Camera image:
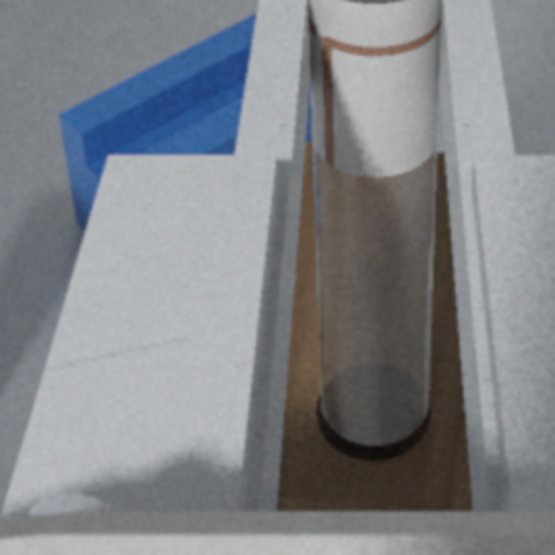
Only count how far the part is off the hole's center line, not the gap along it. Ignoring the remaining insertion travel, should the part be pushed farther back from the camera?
Yes.
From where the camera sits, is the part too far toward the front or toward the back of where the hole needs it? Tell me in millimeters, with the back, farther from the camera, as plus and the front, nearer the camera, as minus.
-4.4 mm
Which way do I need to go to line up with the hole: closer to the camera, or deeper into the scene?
Deeper into the scene.
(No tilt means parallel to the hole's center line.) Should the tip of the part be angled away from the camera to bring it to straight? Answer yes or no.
yes
